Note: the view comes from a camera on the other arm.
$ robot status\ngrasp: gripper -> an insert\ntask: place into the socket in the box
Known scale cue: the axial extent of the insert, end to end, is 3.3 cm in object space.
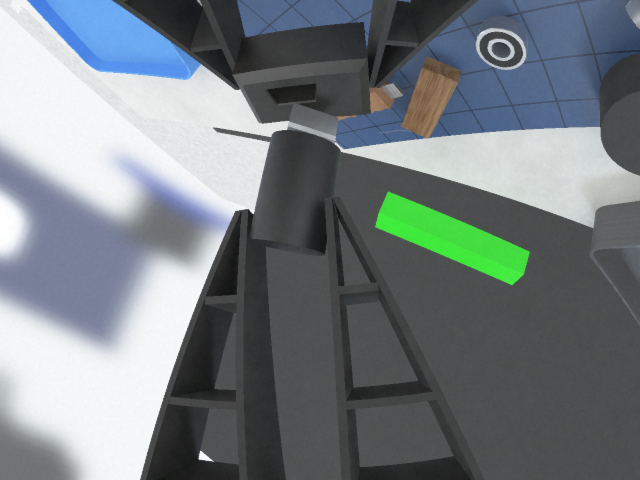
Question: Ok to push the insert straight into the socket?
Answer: No. Swing the insert's tail end 7 deg right and 6 deg towards the camera, pivoting on its tip. Twist it 31 deg counterclockwise, as seen from its tail end. Move the insert 4.9 mm left and 4.3 mm towards the camera. Then guide it straight in.
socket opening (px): [293, 95]
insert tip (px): [312, 115]
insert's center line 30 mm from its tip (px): [289, 234]
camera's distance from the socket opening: 8.0 cm
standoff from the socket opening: 2.5 mm
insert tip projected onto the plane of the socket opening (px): [312, 107]
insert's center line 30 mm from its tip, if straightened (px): [308, 232]
